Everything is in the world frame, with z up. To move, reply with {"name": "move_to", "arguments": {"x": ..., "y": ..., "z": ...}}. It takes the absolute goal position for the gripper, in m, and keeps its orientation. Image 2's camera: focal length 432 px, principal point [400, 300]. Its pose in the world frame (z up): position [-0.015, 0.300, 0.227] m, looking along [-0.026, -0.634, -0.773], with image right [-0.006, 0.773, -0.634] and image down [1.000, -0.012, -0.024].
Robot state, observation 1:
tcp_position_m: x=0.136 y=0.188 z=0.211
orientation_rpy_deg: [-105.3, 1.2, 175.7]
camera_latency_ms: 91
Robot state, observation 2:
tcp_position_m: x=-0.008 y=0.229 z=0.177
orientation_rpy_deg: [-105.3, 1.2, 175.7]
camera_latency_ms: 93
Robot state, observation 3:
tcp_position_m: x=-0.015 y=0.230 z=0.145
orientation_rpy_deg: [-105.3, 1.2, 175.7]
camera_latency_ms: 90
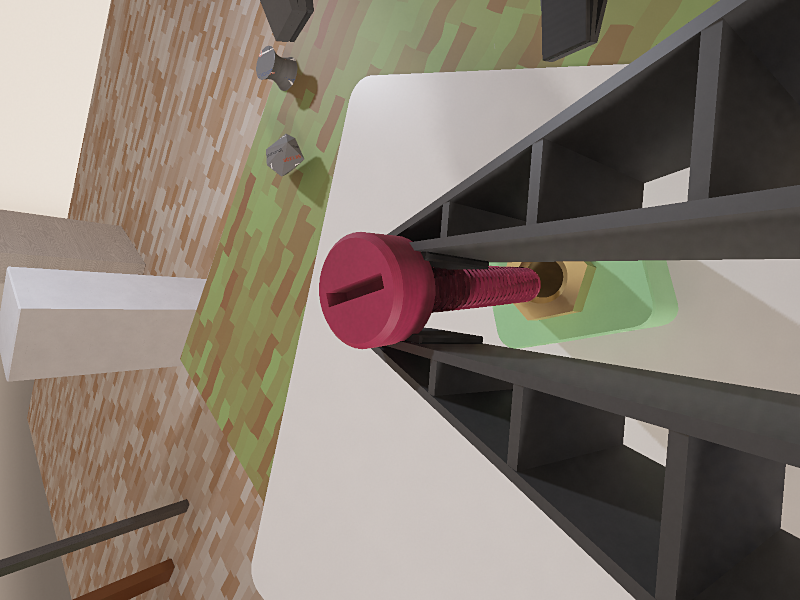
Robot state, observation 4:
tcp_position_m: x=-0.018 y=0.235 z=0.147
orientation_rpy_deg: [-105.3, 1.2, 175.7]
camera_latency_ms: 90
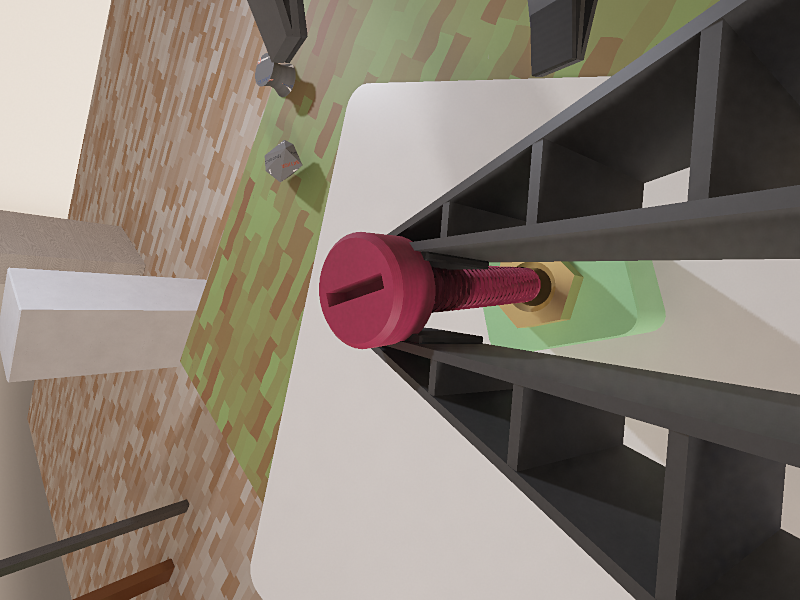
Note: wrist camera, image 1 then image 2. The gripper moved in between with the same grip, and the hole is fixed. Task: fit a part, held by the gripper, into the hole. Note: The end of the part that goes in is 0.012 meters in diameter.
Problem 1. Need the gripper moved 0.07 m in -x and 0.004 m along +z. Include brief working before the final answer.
Now at x=-0.018 y=0.235 z=0.147
Move by x=-0.070 y=0.000 z=0.004
x: -0.018 - 0.070 = -0.088
y: 0.235 + 0.000 = 0.235
z: 0.147 + 0.004 = 0.151
Answer: {"name": "move_to", "arguments": {"x": -0.088, "y": 0.235, "z": 0.151}}
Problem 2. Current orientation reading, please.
[-105.3, 1.2, 175.7]
